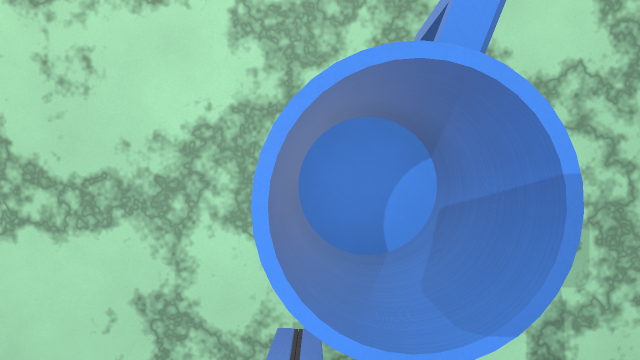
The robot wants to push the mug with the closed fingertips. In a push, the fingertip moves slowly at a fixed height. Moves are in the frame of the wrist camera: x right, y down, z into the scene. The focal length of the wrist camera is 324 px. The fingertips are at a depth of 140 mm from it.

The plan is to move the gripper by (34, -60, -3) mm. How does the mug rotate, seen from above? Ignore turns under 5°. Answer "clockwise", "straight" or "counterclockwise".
counterclockwise

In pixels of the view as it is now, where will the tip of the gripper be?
(377, 212)

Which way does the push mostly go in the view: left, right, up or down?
up

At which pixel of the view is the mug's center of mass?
(385, 174)
